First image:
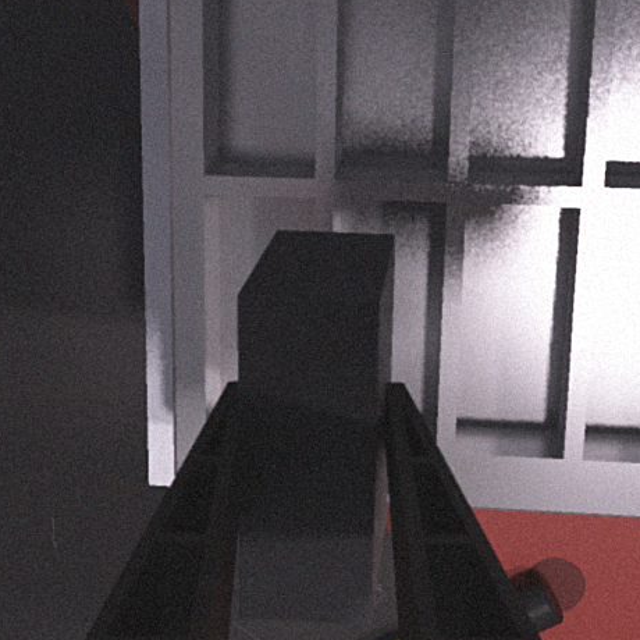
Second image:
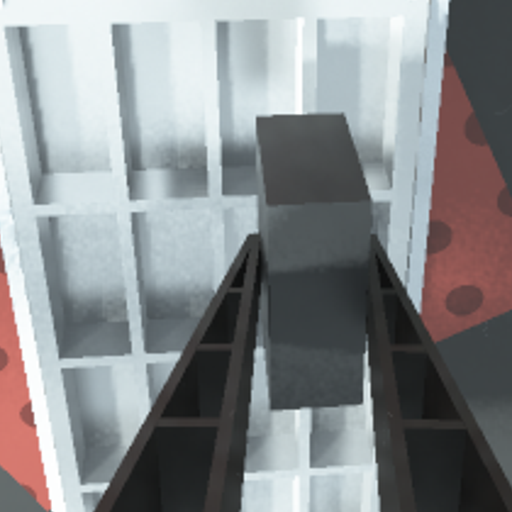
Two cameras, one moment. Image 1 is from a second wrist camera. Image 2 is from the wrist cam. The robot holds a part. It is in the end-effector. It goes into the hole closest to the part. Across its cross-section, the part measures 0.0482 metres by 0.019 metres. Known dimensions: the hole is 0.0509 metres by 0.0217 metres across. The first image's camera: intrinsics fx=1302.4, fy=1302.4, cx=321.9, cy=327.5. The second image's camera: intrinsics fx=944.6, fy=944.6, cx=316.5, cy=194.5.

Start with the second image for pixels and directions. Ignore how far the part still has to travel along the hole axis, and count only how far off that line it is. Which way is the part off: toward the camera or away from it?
Away from the camera, 4.5 mm.
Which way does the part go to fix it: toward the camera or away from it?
Toward the camera, 4.5 mm.
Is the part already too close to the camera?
No
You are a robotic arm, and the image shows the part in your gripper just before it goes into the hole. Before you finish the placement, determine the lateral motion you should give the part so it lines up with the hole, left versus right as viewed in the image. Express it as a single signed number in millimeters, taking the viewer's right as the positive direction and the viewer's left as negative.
-5.8 mm
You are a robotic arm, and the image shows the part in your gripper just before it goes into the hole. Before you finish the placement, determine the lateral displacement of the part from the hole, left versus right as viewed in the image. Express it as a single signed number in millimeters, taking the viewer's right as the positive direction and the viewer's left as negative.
+5.8 mm
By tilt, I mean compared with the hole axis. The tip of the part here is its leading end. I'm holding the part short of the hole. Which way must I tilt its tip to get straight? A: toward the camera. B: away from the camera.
A
